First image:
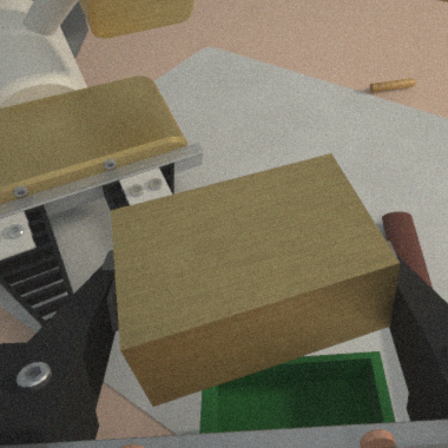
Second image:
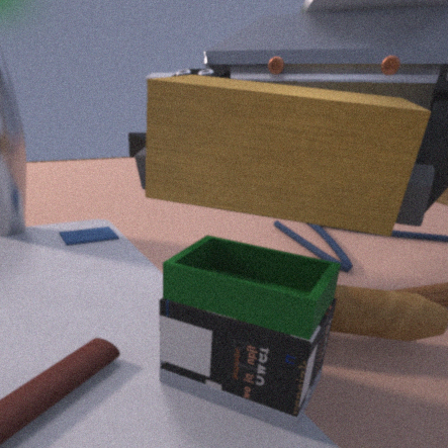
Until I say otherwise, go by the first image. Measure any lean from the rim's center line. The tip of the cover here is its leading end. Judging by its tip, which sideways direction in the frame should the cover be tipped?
Left

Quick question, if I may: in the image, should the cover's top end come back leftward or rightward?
It should come back 3° rightward.

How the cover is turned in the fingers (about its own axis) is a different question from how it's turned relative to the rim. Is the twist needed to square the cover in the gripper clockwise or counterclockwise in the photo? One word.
clockwise

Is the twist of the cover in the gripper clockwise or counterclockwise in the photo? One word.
counterclockwise

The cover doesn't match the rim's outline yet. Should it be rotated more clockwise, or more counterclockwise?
It should be rotated more clockwise.

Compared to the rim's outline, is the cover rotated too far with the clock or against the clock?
against

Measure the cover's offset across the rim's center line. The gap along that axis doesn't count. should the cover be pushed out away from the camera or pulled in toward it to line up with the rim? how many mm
pulled in toward the camera, 17.4 mm

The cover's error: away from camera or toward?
Away from the camera.

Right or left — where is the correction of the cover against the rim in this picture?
Right

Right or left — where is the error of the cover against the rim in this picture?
Left
